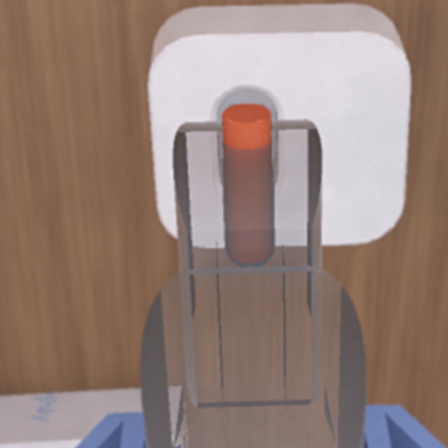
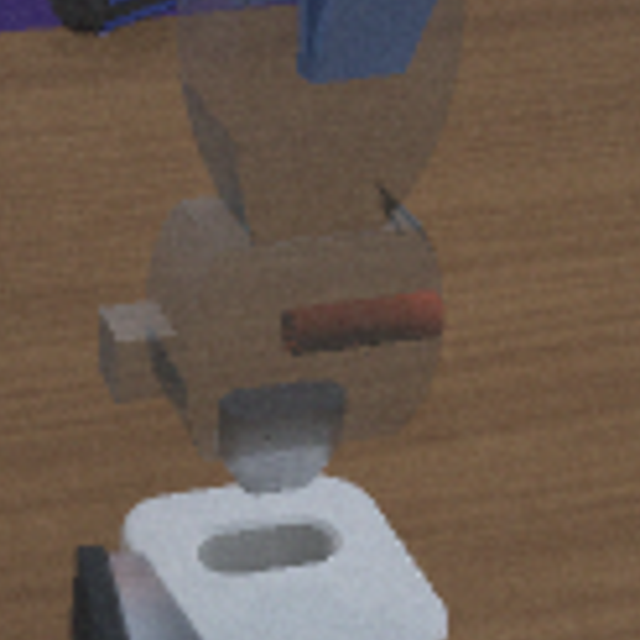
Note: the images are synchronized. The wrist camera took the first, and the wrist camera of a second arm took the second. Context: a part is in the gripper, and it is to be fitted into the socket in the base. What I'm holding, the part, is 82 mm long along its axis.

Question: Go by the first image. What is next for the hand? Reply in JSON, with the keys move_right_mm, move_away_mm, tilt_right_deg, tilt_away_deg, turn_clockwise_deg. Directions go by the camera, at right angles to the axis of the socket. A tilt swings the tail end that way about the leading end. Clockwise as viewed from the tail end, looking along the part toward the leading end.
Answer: {"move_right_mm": 0.1, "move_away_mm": 0.7, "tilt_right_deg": 0, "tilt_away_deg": 0, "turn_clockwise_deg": 0}
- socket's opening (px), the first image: (247, 148)
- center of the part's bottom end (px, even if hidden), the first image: (247, 172)
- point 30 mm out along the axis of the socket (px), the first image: (250, 249)
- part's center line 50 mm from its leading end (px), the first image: (253, 383)
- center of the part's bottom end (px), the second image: (275, 483)
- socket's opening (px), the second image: (265, 543)
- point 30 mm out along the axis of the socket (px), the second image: (282, 347)
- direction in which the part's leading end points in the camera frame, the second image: [0.04, 0.83, 0.56]
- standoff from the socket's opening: 9.6 mm
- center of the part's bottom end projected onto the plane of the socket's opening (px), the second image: (270, 542)
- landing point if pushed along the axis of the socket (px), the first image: (247, 144)
